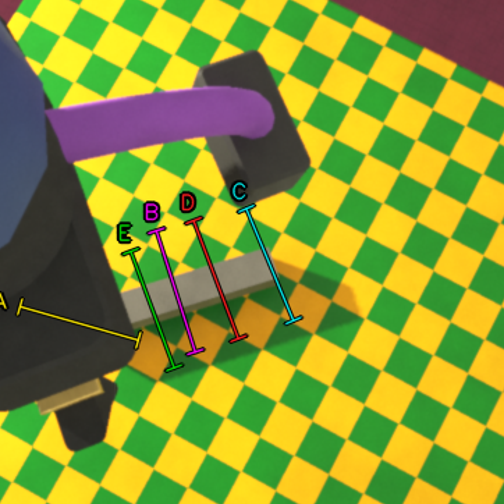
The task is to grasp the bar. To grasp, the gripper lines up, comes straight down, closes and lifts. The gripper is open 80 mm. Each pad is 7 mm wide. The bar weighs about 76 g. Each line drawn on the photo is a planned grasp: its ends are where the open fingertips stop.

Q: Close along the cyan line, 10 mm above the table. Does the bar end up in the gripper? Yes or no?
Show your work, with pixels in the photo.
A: Open fingertips: (246, 208) and (293, 320)
Way in: clear.
The fingers overlap it by 21 mm from their tips.
Width at the pads: 20 mm
Once gripped, the pads press on it head-on.
Weight: about 76 g
Center of mass: (175, 296), 64 mm horizontally from the middle of where it's gripped
The pads can hold that.
Answer: Yes
